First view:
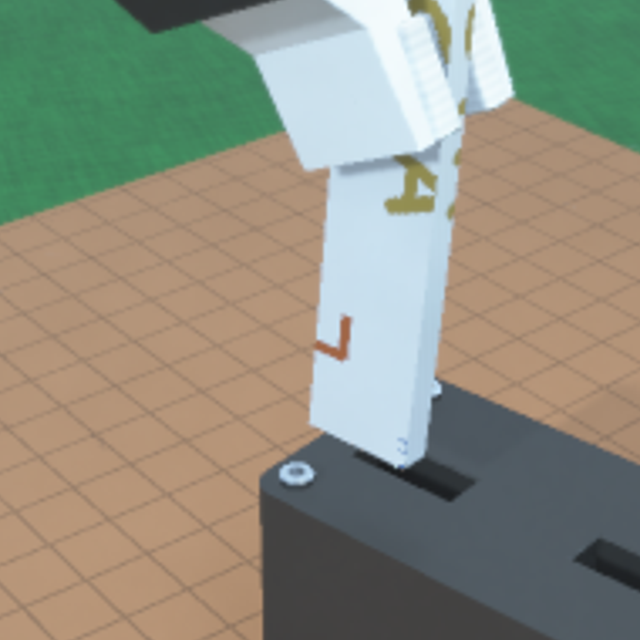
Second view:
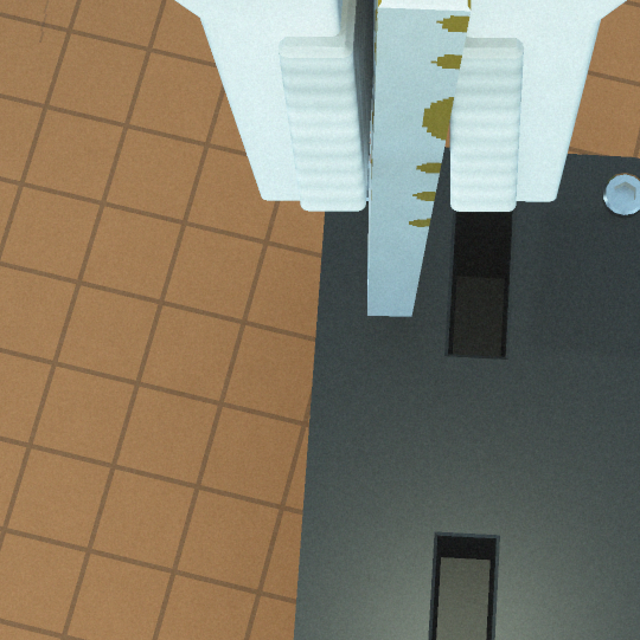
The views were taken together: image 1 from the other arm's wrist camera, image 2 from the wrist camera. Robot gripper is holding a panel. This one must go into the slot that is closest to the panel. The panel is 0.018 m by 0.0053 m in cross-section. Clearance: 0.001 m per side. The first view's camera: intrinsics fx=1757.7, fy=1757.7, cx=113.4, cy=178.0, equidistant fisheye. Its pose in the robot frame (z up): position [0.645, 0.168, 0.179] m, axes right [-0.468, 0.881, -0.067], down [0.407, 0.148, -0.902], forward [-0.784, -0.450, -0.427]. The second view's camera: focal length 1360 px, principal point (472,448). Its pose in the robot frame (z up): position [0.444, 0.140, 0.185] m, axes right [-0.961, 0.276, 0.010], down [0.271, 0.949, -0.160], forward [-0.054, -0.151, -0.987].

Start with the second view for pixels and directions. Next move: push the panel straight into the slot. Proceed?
Not yet. Tilt the panel's back end 4° to the left and 3° away from the viewer, pivoting on its tip. Twist it 3° clockwise, as seen from its back end. Shift the panel 10.9 mm to the right and 1.9 mm toward the viewer. Then slide it straight in.
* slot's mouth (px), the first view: (413,466)
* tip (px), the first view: (366,440)
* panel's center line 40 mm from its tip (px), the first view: (390,199)
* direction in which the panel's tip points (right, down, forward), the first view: [-0.02, 0.91, 0.41]
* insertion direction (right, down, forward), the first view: [0.07, 0.90, 0.43]
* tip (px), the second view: (390,242)
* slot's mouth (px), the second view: (481,277)
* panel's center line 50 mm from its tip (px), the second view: (404,85)
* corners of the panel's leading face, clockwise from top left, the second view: (369,167), (413,169), (411,316), (367,316)
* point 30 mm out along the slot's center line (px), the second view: (485,196)
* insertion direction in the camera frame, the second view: [-0.01, 0.16, 0.99]
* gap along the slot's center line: 10.4 mm
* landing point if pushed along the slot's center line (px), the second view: (394,267)
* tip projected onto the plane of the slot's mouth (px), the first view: (365,495)
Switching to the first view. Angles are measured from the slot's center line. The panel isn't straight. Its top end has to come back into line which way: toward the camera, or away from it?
toward
